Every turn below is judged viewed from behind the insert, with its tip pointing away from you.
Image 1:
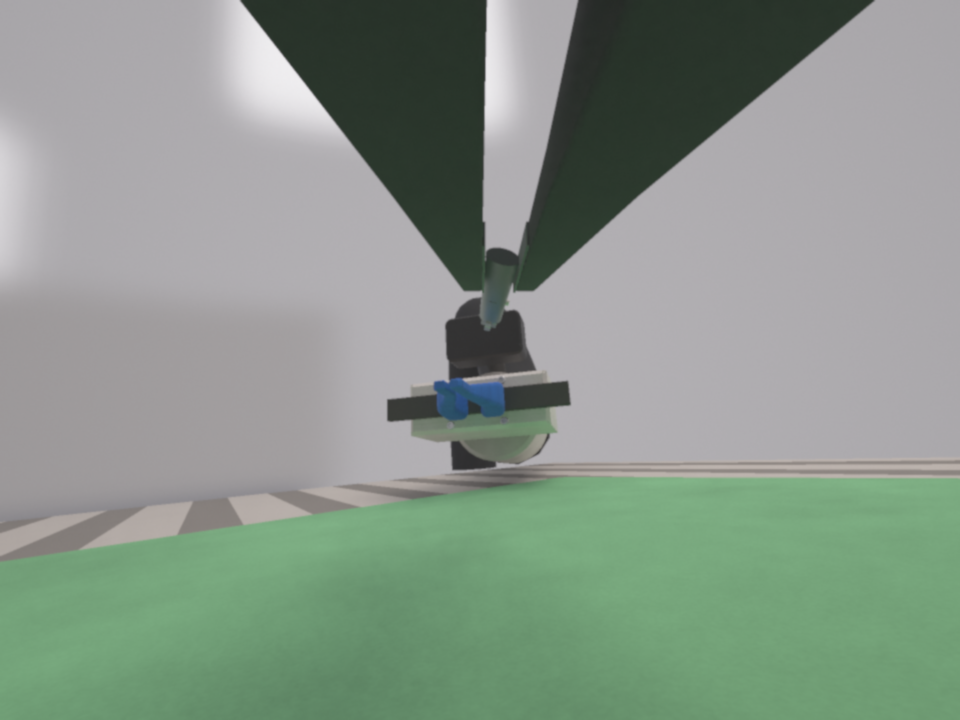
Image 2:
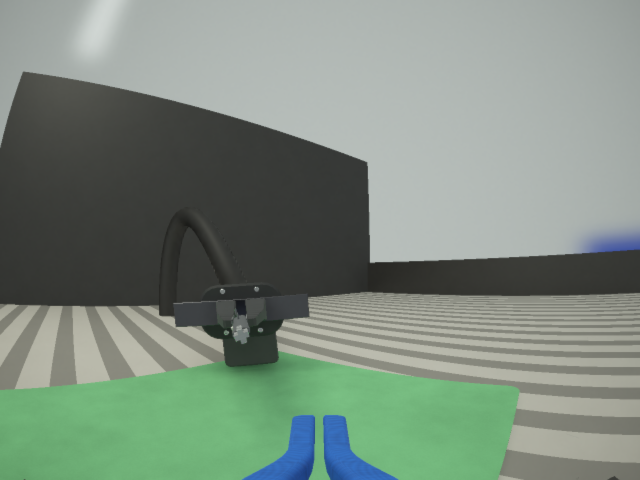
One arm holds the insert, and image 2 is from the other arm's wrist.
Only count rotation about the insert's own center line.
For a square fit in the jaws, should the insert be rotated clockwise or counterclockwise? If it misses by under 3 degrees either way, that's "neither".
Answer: Counterclockwise
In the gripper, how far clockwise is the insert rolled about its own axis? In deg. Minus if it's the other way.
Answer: 15.7
